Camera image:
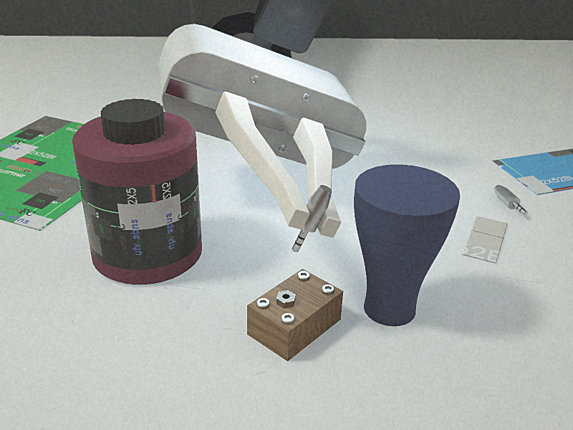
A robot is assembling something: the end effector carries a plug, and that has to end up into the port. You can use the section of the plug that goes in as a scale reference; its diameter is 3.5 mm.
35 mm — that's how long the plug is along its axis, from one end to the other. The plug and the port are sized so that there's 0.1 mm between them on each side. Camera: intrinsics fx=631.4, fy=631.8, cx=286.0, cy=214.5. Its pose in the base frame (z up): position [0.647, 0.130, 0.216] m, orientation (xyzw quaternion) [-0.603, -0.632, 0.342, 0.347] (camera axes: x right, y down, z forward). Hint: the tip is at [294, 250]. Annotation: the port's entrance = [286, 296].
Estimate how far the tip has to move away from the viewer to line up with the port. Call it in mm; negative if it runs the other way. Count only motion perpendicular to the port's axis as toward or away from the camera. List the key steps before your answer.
Tip at [294, 250], port at [286, 296]
Gap along the axis ≈ 24.4 mm
Pushed straight in, it lands at [293, 291]
Its miss has a component of 5.1 px away from the viewer
Scale that way ≈ 1.3 px/mm
Offset = 5.1 / 1.3 = 3.9 mm
Answer: -3.9
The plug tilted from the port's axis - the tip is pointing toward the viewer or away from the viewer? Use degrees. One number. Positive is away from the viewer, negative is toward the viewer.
-4
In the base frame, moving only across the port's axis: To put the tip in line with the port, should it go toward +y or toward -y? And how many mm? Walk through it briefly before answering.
Move to the right ≈ -3.4 mm, along [-0.01, 1.00, 0.00]
Move away from the viewer ≈ -3.9 mm, along [-1.00, -0.01, 0.00]
y: -3.4 × 1.0 + -3.9 × -0.01 = -3.4 mm
Answer: 3.4 mm -y
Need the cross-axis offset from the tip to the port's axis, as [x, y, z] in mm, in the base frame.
[3.9, -3.3, 0.0]
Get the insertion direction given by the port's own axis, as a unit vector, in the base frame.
[0.00, 0.00, -1.00]
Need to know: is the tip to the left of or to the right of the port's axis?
Right
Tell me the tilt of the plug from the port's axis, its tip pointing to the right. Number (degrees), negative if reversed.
-22
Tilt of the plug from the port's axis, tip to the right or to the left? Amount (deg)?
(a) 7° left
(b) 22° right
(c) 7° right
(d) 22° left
d
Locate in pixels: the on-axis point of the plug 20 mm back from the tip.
[312, 215]
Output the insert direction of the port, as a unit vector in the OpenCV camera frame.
[-0.03, 0.85, 0.53]
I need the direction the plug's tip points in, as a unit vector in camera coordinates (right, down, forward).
[-0.39, 0.81, 0.43]
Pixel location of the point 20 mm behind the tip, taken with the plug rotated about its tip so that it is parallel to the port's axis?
[296, 214]
